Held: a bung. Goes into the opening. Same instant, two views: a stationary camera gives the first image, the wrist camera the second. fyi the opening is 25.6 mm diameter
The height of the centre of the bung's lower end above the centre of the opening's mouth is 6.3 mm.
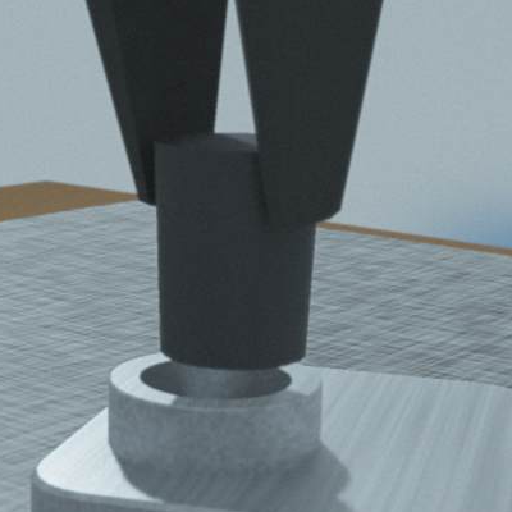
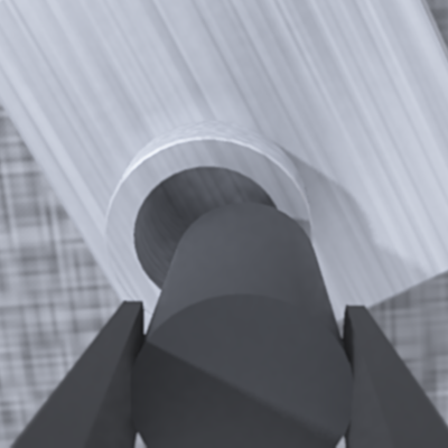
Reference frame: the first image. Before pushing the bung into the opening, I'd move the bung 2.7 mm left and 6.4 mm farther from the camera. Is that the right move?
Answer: Yes. It's already straight, so go ahead.
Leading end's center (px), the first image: (232, 350)
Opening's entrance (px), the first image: (215, 377)
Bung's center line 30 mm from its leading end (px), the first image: (238, 165)
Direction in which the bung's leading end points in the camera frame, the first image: [-0.02, 0.99, 0.17]
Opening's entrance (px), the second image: (208, 238)
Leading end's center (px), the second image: (245, 270)
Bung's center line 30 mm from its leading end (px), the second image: (242, 377)
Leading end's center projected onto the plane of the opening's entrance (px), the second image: (245, 254)
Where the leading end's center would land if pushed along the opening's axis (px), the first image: (231, 388)
